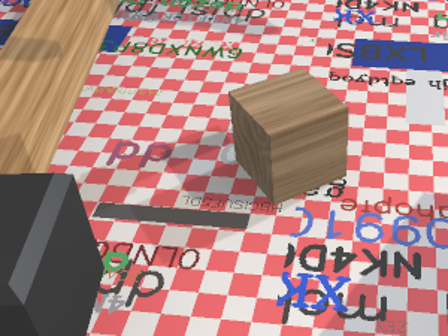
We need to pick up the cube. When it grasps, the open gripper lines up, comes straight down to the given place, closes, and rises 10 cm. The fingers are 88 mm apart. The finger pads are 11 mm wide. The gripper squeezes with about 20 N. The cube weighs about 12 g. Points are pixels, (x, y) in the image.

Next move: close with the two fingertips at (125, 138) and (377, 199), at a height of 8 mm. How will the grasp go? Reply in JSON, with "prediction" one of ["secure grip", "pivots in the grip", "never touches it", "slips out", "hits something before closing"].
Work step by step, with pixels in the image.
Way in: clear.
The fingers overlap it by 19 mm from their tips.
They meet a corner or a slope.
That's too steep for friction to hold.
Answer: {"prediction": "slips out"}
